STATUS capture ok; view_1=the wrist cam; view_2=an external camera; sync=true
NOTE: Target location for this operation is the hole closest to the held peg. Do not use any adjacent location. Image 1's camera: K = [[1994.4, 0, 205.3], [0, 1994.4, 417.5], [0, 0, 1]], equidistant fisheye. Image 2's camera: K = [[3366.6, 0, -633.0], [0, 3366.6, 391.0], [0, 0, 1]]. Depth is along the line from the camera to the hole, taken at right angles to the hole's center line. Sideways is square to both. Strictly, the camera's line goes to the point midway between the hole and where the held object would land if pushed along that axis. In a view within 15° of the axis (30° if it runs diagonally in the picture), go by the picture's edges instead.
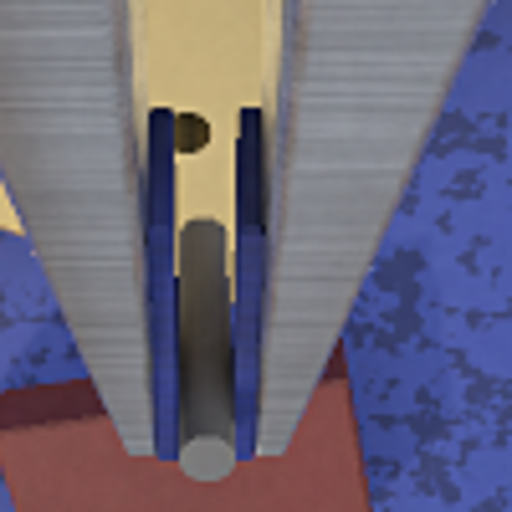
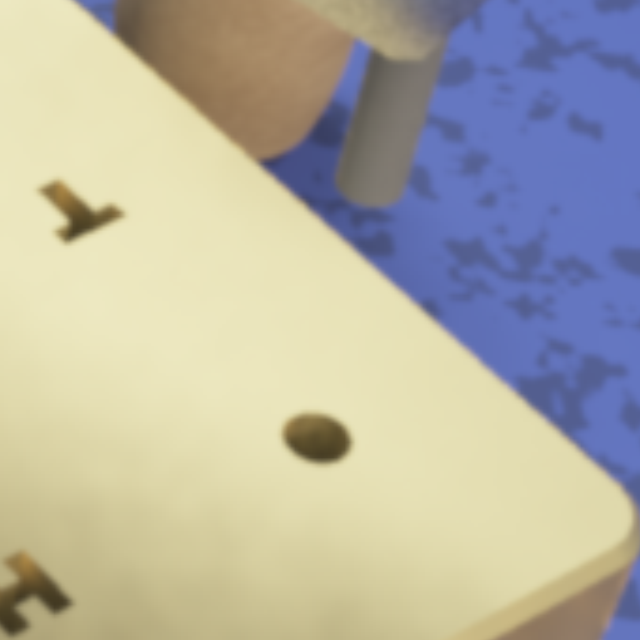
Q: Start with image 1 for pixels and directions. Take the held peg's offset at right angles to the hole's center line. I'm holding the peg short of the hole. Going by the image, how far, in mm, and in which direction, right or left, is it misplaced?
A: 1.8 mm, right

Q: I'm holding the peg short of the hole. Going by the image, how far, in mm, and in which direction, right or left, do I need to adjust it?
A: 1.8 mm, left

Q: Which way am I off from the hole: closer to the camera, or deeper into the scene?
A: Closer to the camera.

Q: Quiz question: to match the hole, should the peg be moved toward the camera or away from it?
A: Away from it
